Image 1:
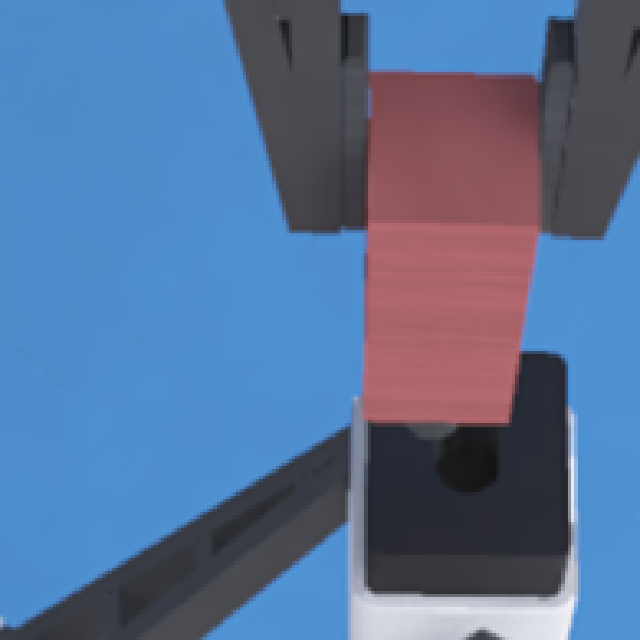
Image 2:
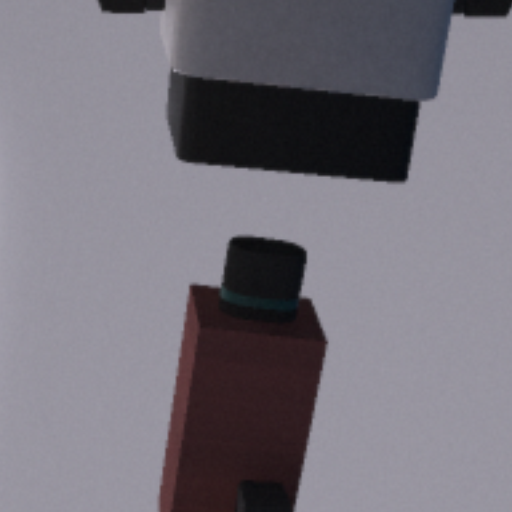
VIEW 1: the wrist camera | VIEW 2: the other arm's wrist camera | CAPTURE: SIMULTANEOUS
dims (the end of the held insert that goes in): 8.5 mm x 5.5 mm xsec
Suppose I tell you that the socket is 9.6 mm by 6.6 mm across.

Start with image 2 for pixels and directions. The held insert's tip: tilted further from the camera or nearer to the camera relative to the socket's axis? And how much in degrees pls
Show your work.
Tip at (268, 246)
30 mm back along its center line: (225, 497)
If it were straight, that would be at (235, 499)
The difference has a component of 0.3 px further from the camera
At about 3.93 px/mm, that's 0.3 / 3.93 = 0.1 mm
Its rear end leans asin(0.1 / 30) = 0° that way
Answer: 0 degrees
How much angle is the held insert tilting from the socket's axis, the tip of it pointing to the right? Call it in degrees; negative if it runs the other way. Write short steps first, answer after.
Tip at (268, 246)
30 mm back along its center line: (225, 497)
If it were straight, that would be at (235, 499)
The difference has a component of 10.6 px to the left
At about 8.73 px/mm, that's 10.6 / 8.73 = 1.2 mm
Its rear end leans asin(1.2 / 30) = 2° that way, so its tip points to the right
Answer: 2
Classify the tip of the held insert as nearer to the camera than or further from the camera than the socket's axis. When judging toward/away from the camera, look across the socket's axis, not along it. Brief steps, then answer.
Image 2: tip at (268, 246), socket at (282, 146)
Image 1: tip at (431, 400), socket at (467, 450)
Let g be the gap along the axis, d the offset away from image 2's camera, and s the offset to the right in image 2
s ≈ -0.1 mm
In image 2 it looks 10.2 mm out along the axis: 0.97 g - 0.24 d = 10.2
In image 1 it looks -3.9 mm across the axis (right is positive): 0.97 d - 0.26 s = -3.9
Solving: g = 9.5 mm, d = -4.0 mm
Answer: Nearer
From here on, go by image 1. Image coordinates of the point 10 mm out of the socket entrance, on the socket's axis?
(474, 391)
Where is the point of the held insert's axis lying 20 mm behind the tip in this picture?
(443, 268)
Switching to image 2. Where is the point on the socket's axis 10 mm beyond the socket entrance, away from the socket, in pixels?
(270, 239)
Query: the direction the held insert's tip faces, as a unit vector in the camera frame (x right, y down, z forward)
[0.17, -0.85, -0.49]
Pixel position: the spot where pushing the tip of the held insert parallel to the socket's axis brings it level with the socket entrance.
(280, 155)
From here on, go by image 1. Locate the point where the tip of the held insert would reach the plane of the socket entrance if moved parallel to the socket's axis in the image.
(427, 456)
